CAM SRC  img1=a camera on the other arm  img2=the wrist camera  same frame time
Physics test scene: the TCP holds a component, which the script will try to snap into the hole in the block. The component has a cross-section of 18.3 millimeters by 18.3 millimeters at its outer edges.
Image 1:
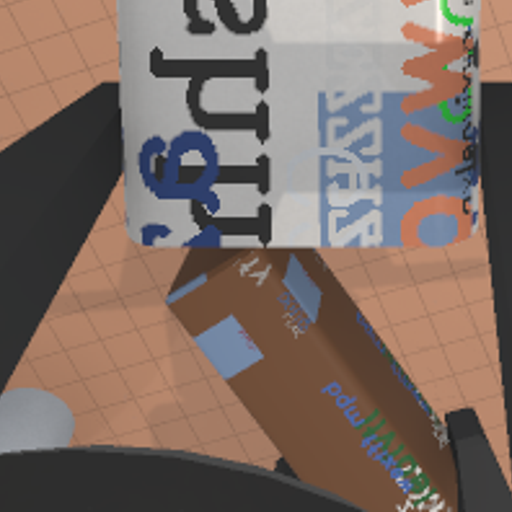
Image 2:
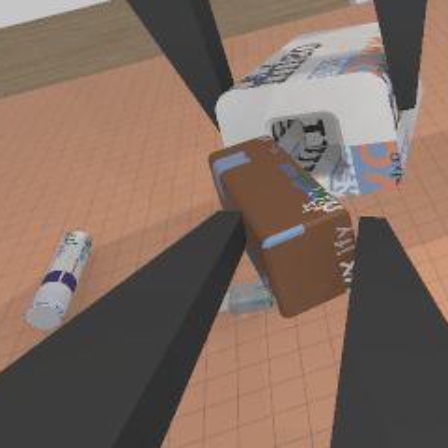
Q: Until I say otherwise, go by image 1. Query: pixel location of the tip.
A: [220, 242]

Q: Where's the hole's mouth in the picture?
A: [308, 179]

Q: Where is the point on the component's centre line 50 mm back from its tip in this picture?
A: [389, 467]

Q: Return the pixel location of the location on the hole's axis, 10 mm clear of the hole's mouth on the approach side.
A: [309, 237]

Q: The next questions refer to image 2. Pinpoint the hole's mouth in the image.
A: [306, 151]

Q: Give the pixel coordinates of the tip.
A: [246, 172]

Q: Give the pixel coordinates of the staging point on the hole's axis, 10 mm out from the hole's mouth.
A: [297, 165]

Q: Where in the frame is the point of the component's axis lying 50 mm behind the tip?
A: [303, 247]

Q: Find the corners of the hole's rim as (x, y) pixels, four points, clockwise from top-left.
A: [267, 124], [331, 115], [345, 178], [282, 185]

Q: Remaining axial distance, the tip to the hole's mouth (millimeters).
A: 10.9 mm

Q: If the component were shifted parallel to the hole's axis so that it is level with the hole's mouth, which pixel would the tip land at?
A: [259, 157]

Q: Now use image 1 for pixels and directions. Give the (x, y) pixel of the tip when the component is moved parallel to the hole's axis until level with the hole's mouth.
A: [219, 180]

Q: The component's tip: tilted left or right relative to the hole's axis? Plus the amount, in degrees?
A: Left, 33°

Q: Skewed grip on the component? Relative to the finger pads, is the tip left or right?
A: Left

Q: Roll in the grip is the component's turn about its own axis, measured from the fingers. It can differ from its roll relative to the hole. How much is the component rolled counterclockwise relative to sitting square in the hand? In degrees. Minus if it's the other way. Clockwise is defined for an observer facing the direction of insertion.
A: 14

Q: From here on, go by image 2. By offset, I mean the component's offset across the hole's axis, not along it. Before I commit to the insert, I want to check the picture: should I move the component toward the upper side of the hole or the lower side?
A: Move it toward the upper side in the picture.

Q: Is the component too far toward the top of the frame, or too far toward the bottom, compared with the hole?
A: Too far toward the bottom
